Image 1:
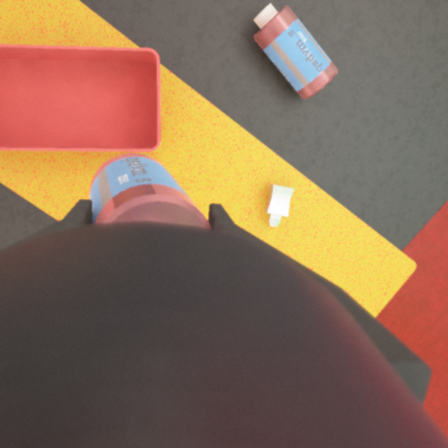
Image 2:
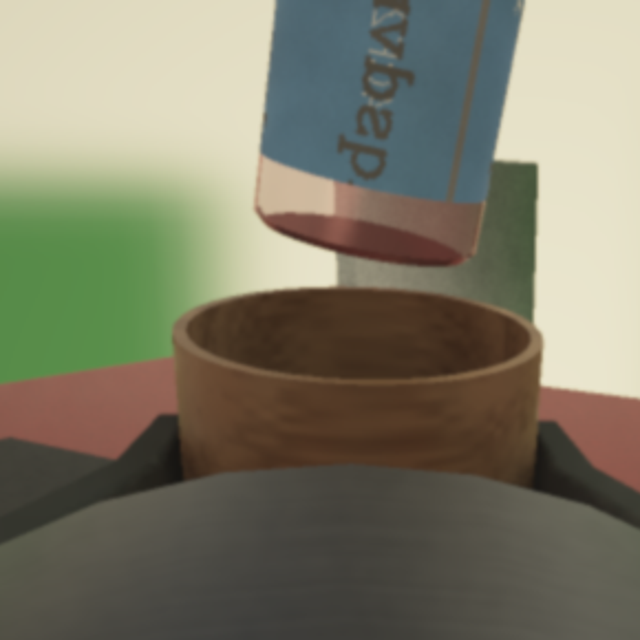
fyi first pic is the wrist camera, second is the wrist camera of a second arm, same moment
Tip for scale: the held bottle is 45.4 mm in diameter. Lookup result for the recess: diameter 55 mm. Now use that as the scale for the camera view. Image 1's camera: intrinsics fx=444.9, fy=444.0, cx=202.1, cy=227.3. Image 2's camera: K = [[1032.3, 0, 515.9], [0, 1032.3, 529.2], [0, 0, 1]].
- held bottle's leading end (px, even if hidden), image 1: (132, 194)
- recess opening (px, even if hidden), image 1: (133, 276)
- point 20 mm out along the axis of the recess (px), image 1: (131, 292)
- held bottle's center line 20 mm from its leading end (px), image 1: (136, 204)
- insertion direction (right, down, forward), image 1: [-0.10, -0.33, 0.94]
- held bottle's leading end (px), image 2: (365, 238)
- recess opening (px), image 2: (362, 327)
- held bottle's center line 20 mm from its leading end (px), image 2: (380, 136)
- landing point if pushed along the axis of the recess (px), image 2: (365, 262)
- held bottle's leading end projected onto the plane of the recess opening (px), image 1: (133, 191)
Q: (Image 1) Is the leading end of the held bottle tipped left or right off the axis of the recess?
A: left
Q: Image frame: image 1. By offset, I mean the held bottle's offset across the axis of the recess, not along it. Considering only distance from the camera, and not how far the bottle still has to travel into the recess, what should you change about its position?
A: Move it farther from the camera
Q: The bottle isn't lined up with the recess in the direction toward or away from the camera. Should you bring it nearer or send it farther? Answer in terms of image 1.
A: Farther
